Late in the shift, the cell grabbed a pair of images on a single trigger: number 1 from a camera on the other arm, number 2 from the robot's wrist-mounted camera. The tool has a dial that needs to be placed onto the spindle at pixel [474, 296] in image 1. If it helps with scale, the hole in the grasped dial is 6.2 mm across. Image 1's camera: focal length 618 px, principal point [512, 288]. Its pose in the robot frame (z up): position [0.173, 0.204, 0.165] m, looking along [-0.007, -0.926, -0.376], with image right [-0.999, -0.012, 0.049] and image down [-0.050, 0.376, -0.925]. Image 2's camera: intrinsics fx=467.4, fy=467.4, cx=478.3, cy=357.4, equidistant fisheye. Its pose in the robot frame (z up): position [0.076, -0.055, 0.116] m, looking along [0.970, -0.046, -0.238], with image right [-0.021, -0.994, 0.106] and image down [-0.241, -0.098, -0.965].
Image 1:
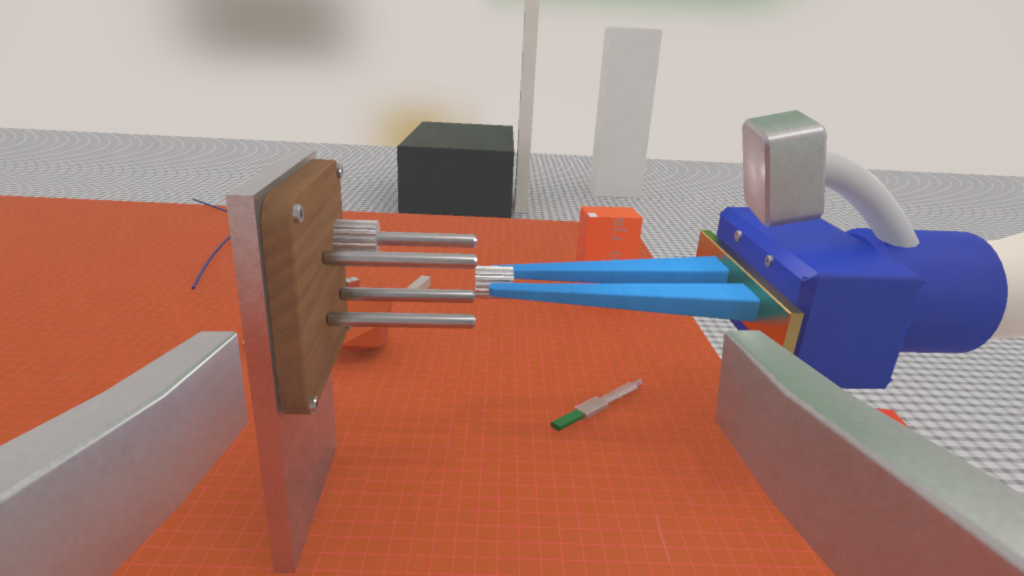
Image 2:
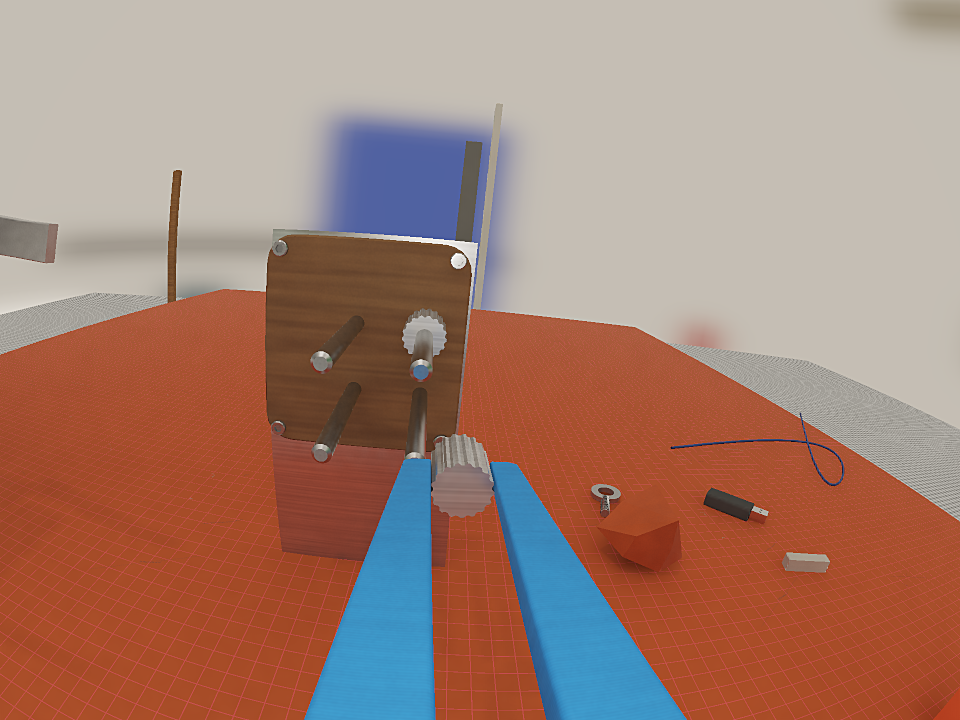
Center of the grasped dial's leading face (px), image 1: [475, 282]
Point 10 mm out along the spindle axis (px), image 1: [497, 297]
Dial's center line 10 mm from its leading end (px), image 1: [497, 282]
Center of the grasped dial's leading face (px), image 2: [458, 459]
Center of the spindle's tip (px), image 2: [414, 463]
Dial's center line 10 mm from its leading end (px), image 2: [460, 477]
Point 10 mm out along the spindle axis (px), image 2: [413, 482]
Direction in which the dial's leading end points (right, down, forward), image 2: [-0.09, -0.24, 0.97]
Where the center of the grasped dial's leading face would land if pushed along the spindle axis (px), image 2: [458, 459]
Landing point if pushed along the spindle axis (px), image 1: [474, 282]

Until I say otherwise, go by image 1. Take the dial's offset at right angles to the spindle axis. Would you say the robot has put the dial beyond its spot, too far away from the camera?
Yes

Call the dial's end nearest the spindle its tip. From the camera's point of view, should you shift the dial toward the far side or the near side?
The near side

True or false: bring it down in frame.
True

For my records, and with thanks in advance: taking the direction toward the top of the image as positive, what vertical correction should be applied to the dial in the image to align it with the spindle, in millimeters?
-6.5 mm

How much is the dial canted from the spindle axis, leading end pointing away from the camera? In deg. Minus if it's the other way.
0

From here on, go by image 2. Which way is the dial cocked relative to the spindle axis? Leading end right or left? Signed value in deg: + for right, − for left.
0
